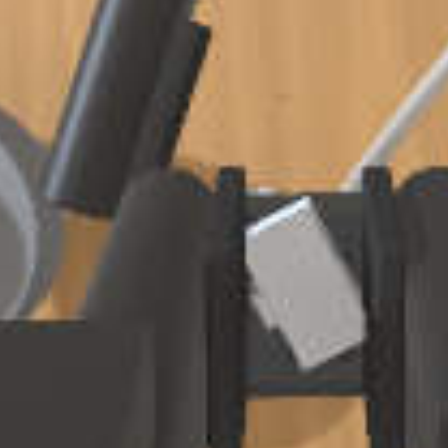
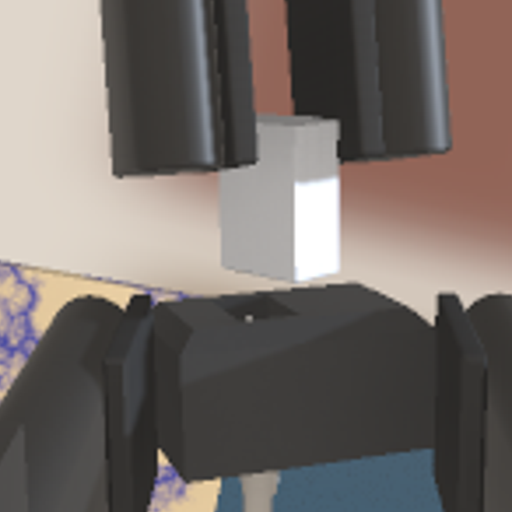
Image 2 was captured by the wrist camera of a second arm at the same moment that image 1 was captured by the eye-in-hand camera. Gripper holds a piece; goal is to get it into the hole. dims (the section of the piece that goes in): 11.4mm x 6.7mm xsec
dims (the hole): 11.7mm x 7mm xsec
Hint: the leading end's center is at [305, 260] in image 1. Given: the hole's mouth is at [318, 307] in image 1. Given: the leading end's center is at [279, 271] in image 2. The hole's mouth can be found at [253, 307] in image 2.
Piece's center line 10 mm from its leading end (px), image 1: [305, 277]
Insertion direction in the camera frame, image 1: [0.03, -0.09, 1.00]
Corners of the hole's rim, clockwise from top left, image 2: [210, 300], [267, 294], [300, 315], [239, 321]
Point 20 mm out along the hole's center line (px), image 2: [247, 131]
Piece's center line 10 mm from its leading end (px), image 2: [277, 180]
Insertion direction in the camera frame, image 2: [0.03, 0.99, 0.16]
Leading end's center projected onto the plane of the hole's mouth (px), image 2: [280, 317]
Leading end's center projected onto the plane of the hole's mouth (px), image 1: [305, 251]

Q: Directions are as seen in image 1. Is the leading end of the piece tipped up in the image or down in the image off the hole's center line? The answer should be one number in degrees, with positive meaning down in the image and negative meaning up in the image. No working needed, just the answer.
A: +2

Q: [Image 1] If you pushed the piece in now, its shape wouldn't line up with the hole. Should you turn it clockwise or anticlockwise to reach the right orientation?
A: Turn it clockwise.

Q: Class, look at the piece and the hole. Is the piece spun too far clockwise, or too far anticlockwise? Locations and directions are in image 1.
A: anticlockwise

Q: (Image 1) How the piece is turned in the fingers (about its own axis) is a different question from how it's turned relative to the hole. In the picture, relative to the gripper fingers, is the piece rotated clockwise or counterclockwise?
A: It's rotated counterclockwise.

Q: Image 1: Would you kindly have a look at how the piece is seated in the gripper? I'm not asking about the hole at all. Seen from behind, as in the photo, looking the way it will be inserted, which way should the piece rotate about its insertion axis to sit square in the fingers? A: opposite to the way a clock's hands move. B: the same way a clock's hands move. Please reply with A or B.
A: B

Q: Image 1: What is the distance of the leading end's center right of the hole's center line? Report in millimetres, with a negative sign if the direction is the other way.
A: -1

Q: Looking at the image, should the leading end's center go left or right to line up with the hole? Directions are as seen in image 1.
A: Right

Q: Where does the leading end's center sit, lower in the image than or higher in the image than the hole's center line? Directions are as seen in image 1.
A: Higher

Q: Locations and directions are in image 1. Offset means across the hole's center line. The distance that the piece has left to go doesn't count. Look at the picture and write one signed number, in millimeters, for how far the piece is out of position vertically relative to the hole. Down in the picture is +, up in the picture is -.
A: -6 mm

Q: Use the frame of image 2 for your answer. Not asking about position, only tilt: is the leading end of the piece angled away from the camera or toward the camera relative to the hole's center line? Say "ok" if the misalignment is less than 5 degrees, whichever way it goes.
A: ok

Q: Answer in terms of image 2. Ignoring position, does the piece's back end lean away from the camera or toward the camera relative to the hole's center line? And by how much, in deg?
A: 2 degrees toward
